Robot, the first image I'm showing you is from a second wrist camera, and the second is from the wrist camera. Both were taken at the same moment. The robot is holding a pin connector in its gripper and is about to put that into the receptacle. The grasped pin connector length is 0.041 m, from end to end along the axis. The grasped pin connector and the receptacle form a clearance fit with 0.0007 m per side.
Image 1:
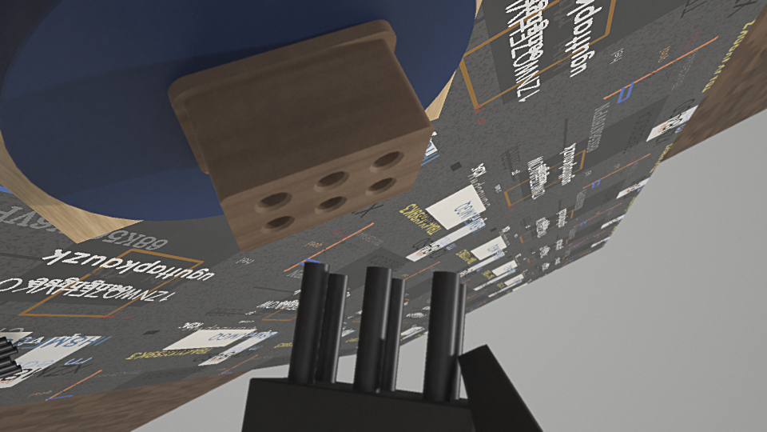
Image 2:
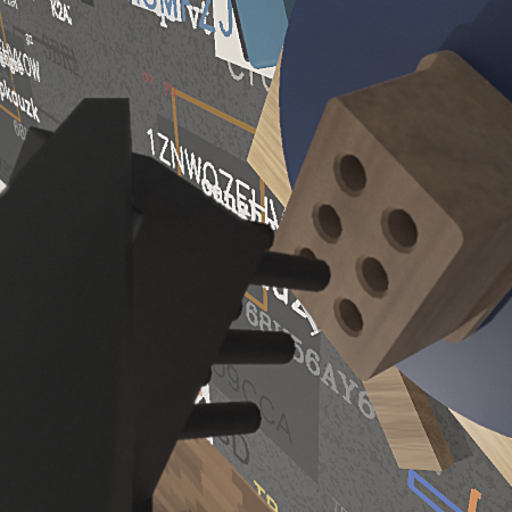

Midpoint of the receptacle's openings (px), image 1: (331, 194)
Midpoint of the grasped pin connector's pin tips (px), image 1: (387, 274)
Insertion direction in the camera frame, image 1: [-0.40, -0.86, 0.31]
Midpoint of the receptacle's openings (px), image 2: (348, 248)
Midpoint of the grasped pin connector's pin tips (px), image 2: (256, 326)
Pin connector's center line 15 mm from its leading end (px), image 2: (184, 322)
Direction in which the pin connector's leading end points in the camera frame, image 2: [0.69, 0.14, 0.71]
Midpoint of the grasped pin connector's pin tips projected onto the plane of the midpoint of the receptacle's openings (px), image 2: (359, 278)
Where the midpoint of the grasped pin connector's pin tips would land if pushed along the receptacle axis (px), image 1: (344, 181)
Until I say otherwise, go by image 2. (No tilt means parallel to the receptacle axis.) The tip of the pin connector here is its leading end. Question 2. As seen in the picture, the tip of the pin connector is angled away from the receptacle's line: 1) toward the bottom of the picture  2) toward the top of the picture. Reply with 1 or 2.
1
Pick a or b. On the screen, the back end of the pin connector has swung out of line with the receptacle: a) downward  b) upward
b
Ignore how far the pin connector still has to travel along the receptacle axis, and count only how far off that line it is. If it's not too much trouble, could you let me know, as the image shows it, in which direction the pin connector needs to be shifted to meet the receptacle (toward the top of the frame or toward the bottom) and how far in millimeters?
Toward the top of the frame, 5.0 mm
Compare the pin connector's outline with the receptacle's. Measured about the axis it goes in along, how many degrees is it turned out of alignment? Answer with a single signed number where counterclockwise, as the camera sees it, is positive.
+21 degrees
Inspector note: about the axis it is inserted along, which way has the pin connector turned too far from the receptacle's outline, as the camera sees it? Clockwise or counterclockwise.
counterclockwise
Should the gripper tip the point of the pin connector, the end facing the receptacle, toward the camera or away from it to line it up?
Toward the camera
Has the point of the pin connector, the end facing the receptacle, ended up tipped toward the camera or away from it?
Away from it
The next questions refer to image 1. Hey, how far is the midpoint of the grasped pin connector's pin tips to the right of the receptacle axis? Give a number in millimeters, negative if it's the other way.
+3.6
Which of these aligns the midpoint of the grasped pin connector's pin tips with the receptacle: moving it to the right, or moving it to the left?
Left
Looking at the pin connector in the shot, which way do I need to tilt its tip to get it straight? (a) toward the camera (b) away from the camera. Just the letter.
b
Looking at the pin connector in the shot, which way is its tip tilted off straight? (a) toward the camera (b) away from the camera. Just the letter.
a
